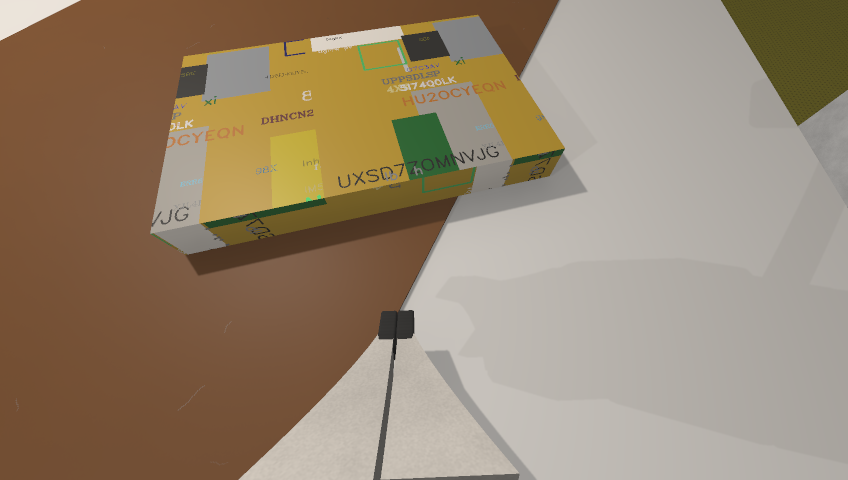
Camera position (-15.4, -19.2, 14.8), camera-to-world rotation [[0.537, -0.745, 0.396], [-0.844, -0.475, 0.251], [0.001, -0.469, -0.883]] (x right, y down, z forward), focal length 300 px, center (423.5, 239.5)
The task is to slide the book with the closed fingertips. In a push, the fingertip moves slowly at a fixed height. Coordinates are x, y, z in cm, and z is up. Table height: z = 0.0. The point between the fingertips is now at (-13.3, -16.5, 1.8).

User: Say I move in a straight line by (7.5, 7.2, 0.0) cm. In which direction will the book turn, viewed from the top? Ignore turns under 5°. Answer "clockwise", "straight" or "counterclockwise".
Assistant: straight

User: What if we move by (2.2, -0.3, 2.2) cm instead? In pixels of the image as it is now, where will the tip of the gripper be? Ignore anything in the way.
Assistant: (431, 261)

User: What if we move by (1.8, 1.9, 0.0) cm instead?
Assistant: (385, 262)

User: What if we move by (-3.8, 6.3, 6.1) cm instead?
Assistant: (91, 254)

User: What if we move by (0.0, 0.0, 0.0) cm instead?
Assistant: (397, 317)

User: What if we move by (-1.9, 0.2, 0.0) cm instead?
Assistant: (366, 354)
